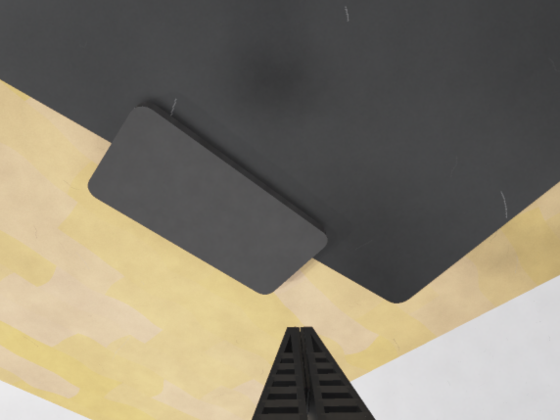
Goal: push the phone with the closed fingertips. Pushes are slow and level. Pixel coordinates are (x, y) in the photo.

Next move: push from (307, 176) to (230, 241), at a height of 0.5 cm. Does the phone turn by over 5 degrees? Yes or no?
Yes
